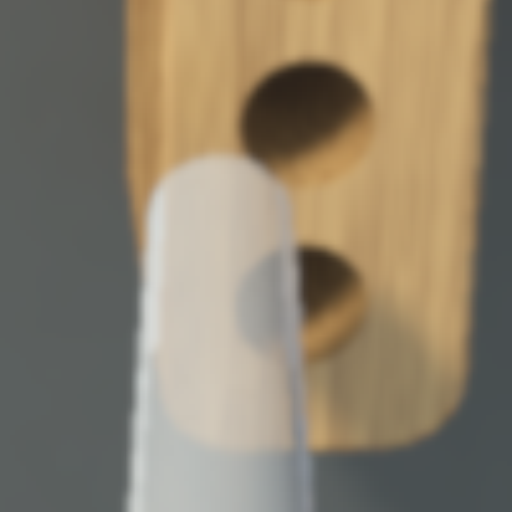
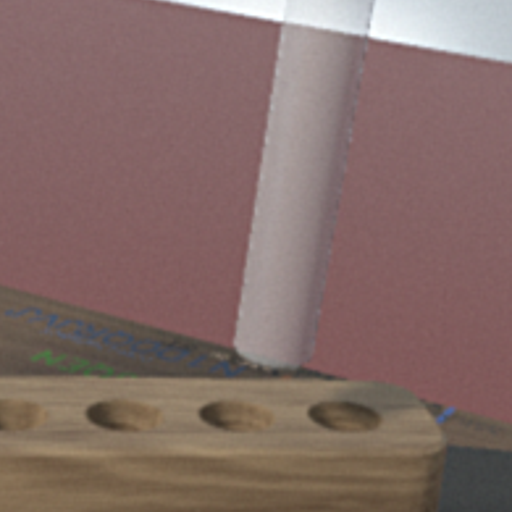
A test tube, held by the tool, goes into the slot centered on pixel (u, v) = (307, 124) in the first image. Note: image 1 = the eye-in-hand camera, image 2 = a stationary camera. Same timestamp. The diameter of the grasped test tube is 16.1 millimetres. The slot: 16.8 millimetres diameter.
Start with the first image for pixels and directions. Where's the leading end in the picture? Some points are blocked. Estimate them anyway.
(220, 217)
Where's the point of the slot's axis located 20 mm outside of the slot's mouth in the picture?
(330, 188)
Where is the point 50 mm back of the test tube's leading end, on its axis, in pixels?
(221, 444)
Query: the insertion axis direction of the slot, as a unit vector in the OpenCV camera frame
[-0.14, -0.36, 0.92]
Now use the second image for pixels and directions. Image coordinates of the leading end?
(273, 353)
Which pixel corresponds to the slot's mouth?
(236, 415)
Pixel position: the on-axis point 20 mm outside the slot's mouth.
(245, 329)
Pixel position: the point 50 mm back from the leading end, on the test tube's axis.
(310, 120)
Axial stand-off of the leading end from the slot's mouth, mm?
19.5 mm
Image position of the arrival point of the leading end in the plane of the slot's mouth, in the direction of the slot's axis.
(263, 439)
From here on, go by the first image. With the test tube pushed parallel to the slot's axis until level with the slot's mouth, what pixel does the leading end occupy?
(205, 153)
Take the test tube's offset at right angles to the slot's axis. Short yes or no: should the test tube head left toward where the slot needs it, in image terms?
No
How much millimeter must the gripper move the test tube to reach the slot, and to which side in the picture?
12.7 mm to the right
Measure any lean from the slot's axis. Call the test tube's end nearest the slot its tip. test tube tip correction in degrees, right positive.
-6
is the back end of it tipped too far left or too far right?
left
